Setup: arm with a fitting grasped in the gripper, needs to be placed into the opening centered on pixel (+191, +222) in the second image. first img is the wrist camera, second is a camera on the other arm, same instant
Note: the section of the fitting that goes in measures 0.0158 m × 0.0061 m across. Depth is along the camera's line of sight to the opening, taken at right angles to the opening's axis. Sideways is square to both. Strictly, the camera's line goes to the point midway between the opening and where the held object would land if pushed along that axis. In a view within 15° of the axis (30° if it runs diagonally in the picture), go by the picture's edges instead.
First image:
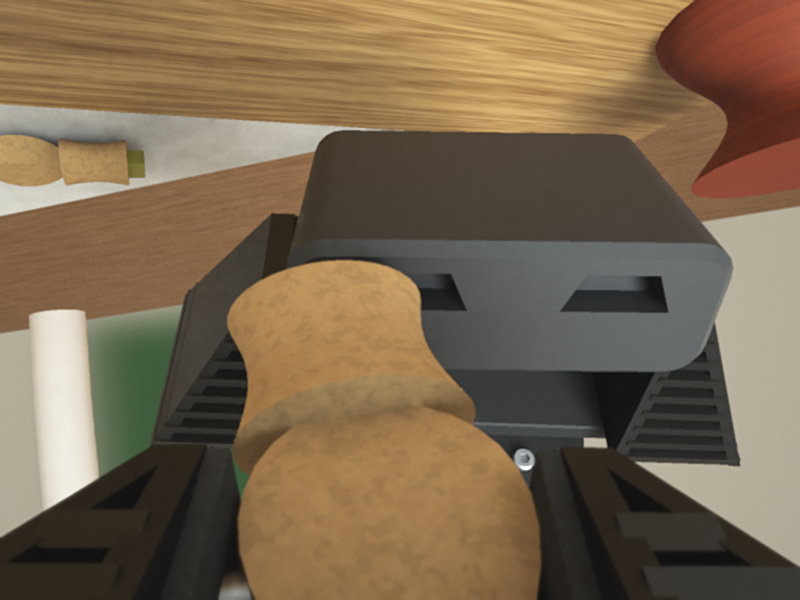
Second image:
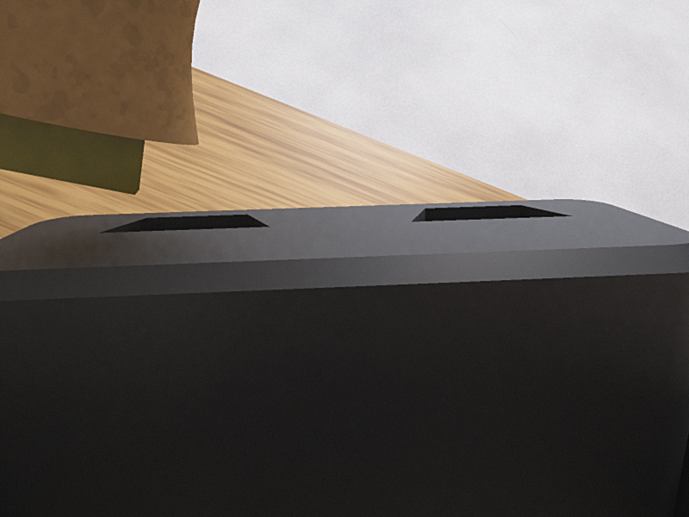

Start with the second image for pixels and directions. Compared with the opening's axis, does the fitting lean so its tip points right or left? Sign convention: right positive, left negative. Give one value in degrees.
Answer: -13
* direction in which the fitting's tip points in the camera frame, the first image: [-0.23, -0.56, 0.80]
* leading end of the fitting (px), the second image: [70, 176]

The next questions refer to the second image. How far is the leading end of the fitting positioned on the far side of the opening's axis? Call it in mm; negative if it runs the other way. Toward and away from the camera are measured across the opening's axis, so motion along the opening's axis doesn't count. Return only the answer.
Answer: 7.4

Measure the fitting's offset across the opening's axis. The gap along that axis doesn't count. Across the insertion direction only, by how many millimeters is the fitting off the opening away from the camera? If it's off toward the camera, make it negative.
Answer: +7.4 mm
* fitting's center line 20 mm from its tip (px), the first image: [345, 384]
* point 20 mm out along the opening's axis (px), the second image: [169, 9]
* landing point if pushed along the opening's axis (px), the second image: [77, 219]
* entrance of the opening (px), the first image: [412, 292]
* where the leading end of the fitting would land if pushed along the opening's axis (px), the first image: [323, 270]
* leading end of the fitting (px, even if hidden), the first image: [320, 288]
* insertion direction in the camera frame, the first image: [-0.01, -0.58, 0.82]

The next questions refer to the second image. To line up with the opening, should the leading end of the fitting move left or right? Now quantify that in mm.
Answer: 11.1 mm right

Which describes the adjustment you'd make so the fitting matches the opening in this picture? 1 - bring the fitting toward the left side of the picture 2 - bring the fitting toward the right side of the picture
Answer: 2

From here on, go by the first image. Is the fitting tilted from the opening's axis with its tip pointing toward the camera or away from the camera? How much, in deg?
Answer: 1° away
